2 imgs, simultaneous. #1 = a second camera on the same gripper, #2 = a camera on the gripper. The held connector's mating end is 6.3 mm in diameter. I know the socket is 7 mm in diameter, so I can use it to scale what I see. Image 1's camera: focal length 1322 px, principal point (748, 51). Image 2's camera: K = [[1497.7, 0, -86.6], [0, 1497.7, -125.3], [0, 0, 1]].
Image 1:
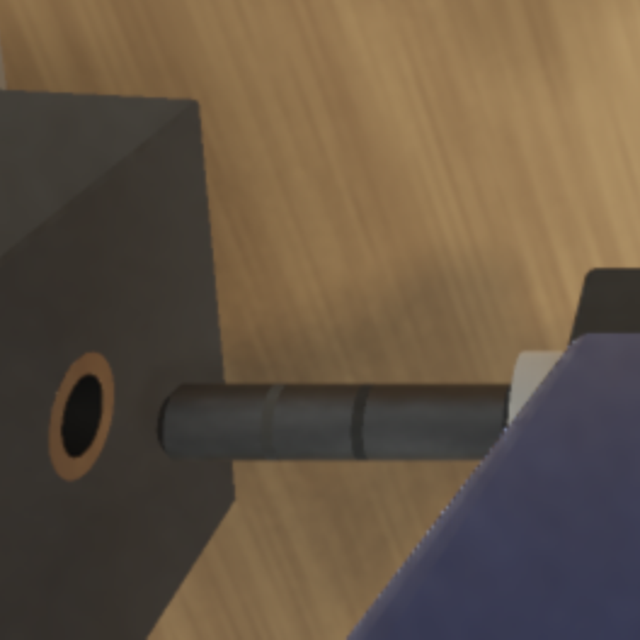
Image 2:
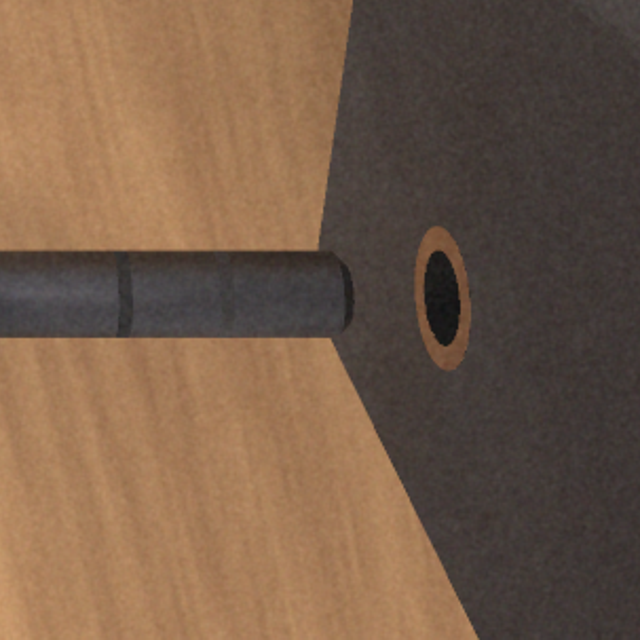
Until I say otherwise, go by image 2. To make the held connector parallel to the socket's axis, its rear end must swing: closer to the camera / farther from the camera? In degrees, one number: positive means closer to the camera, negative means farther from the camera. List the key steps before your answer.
If it were straight, the held connector would be seen about 72° from end-on
It's seen about 74° from end-on
Its rear end leans 74 - 72 = 2° farther from the camera, so its tip points closer to the camera
So: 2
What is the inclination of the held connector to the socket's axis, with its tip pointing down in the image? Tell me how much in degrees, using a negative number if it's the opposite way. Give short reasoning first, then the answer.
Tip at (345, 293)
20 mm back along its center line: (80, 293)
If it were straight, that would be at (81, 289)
The difference has a component of 4.5 px down in the image
At about 13.84 px/mm, that's 4.5 / 13.84 = 0.3 mm
Its rear end leans asin(0.3 / 20) = 1° that way, so its tip points up in the image
So: -1
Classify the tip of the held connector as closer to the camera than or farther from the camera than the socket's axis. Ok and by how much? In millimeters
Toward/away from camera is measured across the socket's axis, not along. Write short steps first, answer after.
Image 2: tip at (345, 293), socket at (441, 297)
Image 1: tip at (168, 422), socket at (82, 415)
Let g be the gap along the axis, d the offset away from image 2's camera, and s the offset downward in image 2
s ≈ -0.2 mm
In image 2 it looks 6.8 mm out along the axis: 0.93 g + 0.37 d = 6.8
In image 1 it looks 0.2 mm across the axis (down is positive): -0.93 d - 0.37 s = 0.2
Solving: g = 7.4 mm, d = -0.1 mm
So: Closer, 0.1 mm
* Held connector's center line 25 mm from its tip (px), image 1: (461, 422)
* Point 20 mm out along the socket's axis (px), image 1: (315, 428)
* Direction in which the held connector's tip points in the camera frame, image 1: [-1.00, 0.00, 0.00]
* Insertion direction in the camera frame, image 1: [-1.00, -0.05, 0.02]
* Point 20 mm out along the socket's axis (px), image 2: (179, 293)
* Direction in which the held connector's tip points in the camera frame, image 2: [1.00, 0.00, 0.00]
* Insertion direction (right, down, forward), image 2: [1.00, 0.03, 0.04]
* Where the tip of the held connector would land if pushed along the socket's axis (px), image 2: (442, 295)
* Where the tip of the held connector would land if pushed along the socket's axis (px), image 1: (82, 417)
